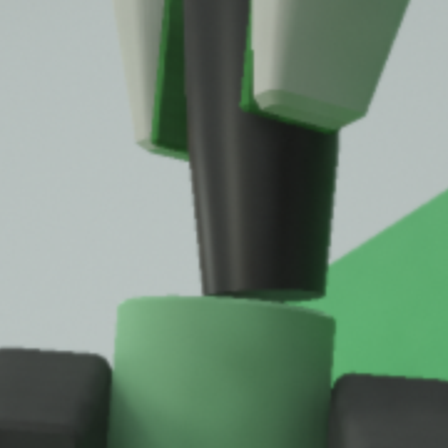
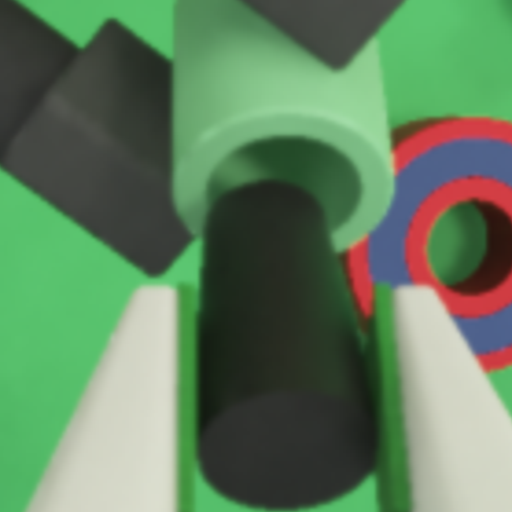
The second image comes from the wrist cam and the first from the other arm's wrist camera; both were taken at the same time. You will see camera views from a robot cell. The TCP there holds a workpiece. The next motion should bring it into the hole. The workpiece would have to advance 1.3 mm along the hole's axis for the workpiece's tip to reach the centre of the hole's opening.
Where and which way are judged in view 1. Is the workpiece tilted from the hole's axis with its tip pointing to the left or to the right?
right

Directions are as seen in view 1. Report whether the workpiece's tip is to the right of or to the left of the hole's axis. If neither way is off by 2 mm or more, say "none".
right
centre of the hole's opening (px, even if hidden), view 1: (226, 310)
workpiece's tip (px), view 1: (263, 297)
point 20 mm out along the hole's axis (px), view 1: (245, 65)
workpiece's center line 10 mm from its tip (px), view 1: (263, 173)
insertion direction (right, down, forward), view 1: [-0.08, 1.00, -0.01]
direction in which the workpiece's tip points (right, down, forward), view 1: [0.00, 1.00, -0.01]
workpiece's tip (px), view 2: (264, 226)
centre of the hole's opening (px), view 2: (283, 193)
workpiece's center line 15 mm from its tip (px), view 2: (278, 360)
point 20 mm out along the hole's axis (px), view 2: (295, 387)
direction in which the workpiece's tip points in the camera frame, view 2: [-0.04, -0.70, 0.71]
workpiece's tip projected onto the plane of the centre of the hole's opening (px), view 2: (264, 215)
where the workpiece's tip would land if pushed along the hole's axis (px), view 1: (262, 313)

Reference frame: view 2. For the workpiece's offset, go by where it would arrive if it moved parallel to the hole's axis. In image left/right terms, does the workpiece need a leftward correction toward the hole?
No

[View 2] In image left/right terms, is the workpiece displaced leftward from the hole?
Yes
